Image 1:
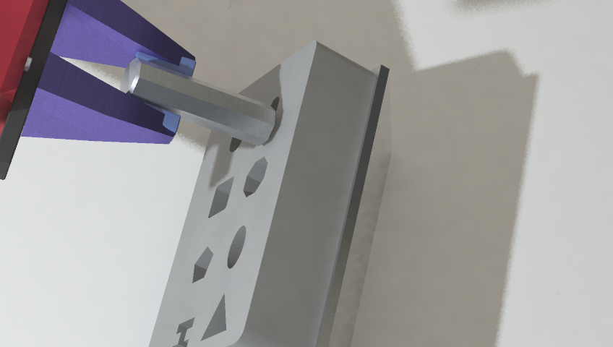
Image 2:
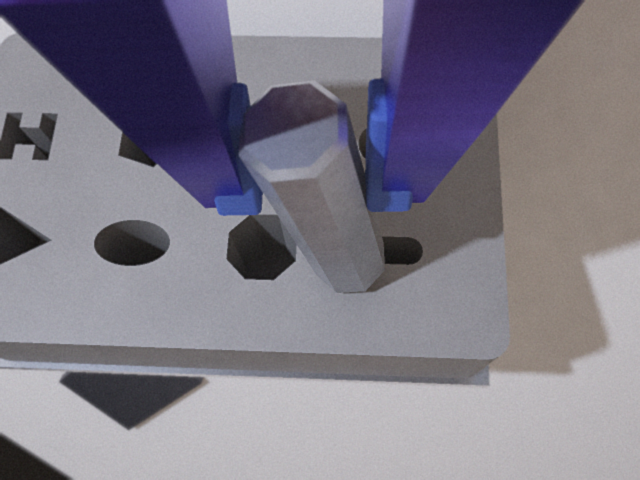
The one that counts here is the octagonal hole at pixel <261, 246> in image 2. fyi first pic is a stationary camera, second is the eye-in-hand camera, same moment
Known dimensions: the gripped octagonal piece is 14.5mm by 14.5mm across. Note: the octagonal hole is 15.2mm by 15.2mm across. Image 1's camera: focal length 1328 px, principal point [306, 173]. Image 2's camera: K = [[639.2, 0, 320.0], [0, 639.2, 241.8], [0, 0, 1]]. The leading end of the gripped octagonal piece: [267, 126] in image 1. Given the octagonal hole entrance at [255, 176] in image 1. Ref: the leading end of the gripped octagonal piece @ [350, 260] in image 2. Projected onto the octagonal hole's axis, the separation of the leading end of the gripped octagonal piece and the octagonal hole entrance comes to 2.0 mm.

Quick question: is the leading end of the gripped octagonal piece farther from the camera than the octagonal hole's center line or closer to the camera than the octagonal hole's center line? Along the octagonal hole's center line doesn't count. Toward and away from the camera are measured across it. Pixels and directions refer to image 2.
closer
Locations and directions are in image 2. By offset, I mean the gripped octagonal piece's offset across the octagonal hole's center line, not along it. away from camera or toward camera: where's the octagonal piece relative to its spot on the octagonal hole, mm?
toward camera, 7.2 mm
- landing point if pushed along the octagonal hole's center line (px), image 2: [350, 263]
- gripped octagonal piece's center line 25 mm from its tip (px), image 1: [207, 105]
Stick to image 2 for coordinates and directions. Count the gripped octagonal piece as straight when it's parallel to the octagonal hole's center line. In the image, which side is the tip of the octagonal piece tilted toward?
Right
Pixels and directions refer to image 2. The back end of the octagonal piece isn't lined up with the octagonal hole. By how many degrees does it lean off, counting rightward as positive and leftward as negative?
-8°
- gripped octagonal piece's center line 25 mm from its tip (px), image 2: [331, 216]
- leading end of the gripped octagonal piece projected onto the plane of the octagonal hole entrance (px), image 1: [271, 129]
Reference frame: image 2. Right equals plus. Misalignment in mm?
18.3 mm
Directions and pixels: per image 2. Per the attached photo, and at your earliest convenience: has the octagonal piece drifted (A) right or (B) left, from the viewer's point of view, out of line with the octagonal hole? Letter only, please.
A
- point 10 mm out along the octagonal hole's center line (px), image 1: [232, 165]
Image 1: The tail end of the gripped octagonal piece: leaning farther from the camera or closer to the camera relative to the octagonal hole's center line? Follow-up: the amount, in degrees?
5° closer
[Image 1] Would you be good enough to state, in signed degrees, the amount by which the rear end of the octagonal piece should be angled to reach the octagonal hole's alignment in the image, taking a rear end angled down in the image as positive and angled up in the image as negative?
-7°
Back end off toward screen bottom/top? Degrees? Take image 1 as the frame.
Toward screen bottom, 7°
